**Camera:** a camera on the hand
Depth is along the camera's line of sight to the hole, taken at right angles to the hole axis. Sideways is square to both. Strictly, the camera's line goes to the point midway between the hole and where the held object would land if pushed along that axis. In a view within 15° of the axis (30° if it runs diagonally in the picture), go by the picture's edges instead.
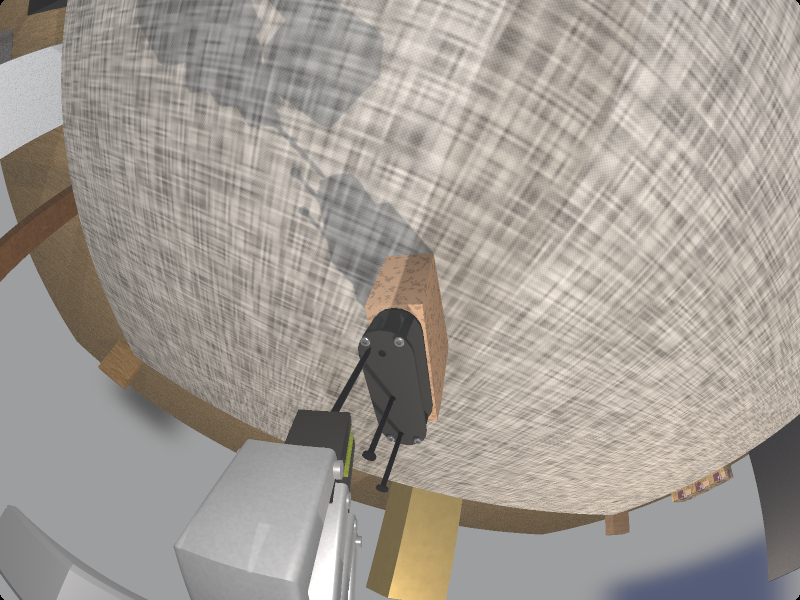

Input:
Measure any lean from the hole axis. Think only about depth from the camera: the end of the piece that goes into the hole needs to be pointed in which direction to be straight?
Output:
Away from the camera

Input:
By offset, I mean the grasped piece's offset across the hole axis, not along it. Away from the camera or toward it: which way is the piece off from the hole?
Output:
toward

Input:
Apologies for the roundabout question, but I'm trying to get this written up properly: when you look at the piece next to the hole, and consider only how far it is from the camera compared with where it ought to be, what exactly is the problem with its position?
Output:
It's too close to the camera

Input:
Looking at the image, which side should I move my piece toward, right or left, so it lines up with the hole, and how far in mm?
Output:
Right, 5.9 mm

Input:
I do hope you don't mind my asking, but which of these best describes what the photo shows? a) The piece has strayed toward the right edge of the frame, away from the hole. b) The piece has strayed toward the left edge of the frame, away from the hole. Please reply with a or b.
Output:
b

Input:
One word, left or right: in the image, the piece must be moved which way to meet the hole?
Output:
right
